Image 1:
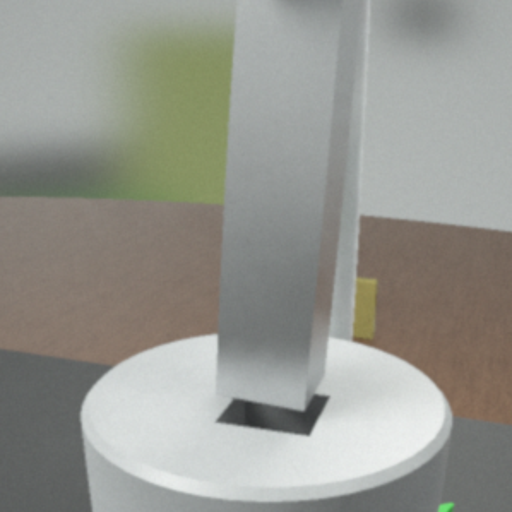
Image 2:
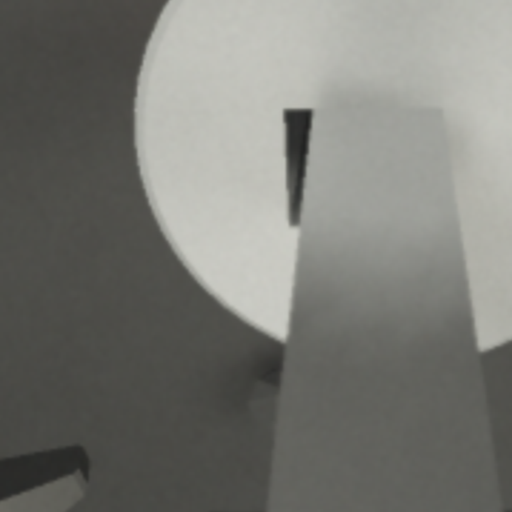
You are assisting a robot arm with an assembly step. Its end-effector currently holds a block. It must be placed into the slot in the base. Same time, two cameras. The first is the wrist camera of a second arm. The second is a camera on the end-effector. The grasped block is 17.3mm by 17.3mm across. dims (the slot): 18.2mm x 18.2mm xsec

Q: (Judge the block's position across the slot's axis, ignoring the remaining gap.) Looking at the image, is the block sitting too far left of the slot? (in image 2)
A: No
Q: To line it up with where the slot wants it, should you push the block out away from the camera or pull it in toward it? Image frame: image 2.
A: Push out
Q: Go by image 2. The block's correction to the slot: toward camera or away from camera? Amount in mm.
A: Away from camera, 1.9 mm.
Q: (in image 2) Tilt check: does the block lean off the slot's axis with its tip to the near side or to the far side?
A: near side
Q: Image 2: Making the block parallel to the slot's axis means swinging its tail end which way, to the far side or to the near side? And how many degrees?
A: near side, 3.2°
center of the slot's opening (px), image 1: (274, 408)
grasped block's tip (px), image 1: (272, 385)
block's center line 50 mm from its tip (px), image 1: (292, 127)
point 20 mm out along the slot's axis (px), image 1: (276, 309)
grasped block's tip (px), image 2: (378, 164)
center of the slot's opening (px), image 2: (350, 169)
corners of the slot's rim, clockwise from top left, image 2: (283, 108), (414, 107), (414, 226), (288, 227)
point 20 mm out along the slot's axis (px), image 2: (347, 230)
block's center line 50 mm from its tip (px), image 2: (382, 379)
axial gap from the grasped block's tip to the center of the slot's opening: 2.9 mm
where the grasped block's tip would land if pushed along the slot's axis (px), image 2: (378, 156)
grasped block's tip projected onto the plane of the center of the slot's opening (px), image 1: (271, 398)
